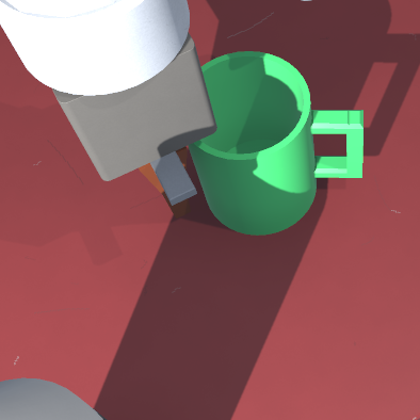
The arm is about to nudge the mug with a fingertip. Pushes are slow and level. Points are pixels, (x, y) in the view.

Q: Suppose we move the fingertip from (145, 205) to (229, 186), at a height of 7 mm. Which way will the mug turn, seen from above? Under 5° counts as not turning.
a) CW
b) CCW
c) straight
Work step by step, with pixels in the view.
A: In the view, it goes mostly right.
The center of mass is at (265, 152). Projected to the push's height, it's at (270, 179).
The push's line passes through the center of mass.
Pushing right, through the center of mass, slides it with almost no turn.
Answer: c
